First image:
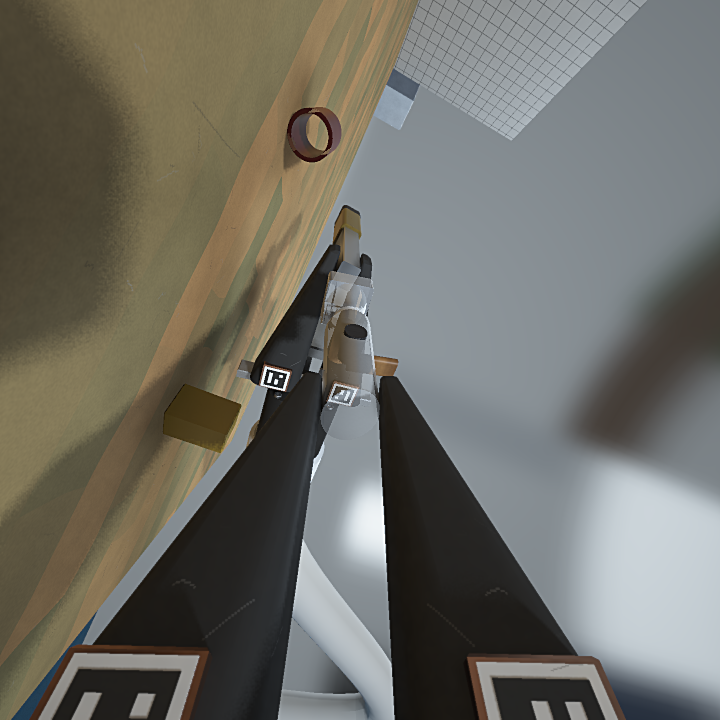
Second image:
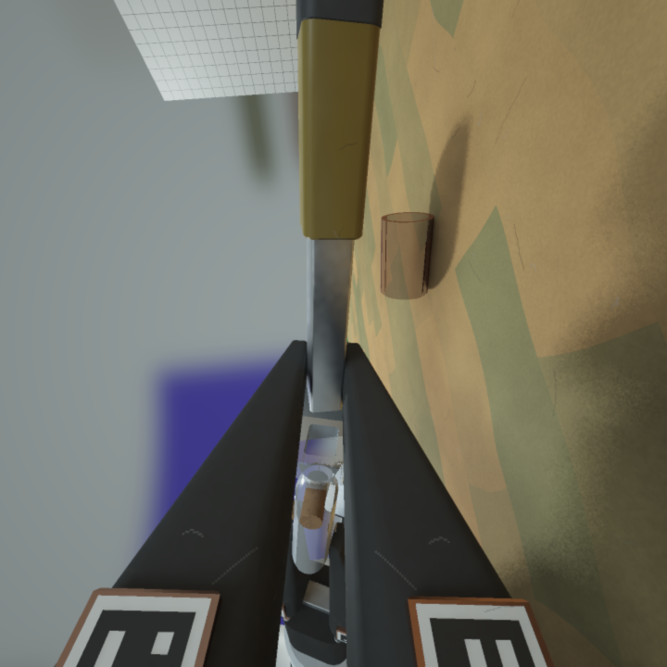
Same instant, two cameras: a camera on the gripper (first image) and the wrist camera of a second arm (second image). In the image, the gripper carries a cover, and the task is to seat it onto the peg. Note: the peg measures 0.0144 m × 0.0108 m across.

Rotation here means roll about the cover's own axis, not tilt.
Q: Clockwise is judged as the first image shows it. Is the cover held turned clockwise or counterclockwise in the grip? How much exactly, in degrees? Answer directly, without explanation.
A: clockwise, 12 deg

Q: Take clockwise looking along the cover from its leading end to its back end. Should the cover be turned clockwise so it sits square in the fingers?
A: yes
